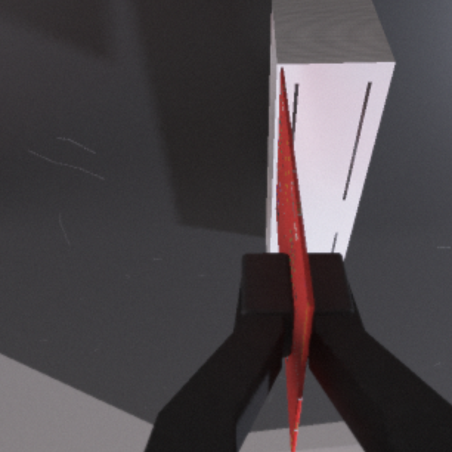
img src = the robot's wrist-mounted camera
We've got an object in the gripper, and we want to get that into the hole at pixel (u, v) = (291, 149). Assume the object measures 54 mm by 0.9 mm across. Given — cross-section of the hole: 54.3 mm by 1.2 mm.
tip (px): (279, 146)
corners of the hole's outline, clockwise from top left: (294, 86), (298, 86), (289, 199), (286, 199)
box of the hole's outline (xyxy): [286, 86, 298, 199]
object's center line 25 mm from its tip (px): (283, 193)
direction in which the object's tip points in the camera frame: [0.02, -0.66, 0.75]
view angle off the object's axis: 33°
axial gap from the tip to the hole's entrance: 7.2 mm
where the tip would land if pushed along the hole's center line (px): (278, 132)

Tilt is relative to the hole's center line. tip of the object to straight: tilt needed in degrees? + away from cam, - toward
-9°

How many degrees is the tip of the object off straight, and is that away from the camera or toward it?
9°, away from the camera

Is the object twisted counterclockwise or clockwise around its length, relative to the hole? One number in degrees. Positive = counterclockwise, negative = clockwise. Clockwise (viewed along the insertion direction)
0

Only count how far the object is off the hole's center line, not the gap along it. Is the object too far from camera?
No

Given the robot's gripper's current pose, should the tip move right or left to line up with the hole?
right
